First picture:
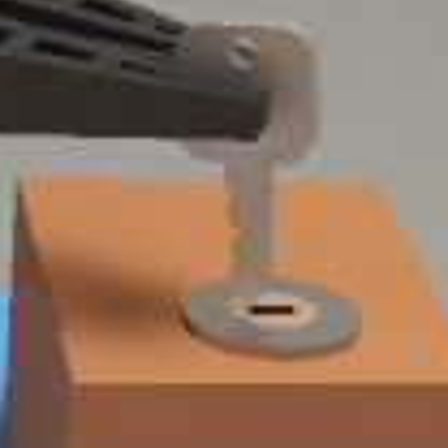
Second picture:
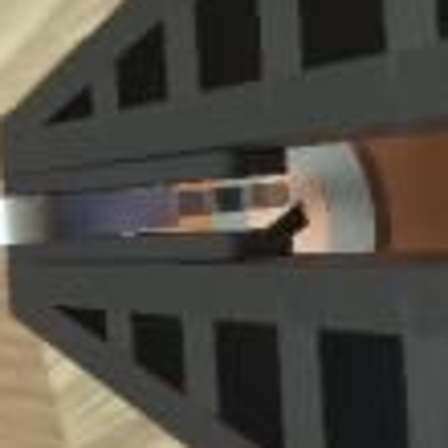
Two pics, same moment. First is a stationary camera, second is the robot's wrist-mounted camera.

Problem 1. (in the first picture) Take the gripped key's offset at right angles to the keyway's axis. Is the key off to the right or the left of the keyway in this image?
The left
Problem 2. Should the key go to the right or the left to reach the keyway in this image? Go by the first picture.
The right
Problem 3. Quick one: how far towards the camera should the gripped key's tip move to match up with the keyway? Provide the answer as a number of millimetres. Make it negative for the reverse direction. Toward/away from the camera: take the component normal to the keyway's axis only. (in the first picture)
-2.6
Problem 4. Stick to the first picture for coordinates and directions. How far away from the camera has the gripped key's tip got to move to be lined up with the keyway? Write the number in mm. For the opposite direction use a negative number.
2.6
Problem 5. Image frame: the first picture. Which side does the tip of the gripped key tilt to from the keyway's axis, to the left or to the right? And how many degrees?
6° right
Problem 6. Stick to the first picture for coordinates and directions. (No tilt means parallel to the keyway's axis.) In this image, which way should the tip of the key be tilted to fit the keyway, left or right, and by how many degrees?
Left, 6 degrees
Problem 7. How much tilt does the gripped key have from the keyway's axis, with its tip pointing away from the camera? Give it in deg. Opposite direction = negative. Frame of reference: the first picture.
-3
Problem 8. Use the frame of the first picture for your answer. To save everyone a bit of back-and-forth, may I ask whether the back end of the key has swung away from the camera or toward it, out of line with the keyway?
Away
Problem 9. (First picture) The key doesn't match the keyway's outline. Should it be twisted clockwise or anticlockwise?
anticlockwise
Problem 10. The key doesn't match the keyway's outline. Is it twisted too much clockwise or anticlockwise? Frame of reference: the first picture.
clockwise
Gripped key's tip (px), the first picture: (251, 300)
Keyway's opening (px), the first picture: (271, 310)
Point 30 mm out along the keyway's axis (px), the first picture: (290, 100)
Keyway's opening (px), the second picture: (287, 226)
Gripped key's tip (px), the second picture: (281, 194)
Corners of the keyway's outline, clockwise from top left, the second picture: (265, 228), (301, 199), (310, 223), (274, 251)
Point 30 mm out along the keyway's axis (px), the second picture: (26, 247)
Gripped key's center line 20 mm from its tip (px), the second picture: (125, 208)
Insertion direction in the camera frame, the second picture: [0.85, -0.07, 0.53]
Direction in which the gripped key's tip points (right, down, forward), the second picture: [0.78, -0.09, 0.62]
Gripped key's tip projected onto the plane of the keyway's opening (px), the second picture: (299, 193)
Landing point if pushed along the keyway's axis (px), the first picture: (250, 316)
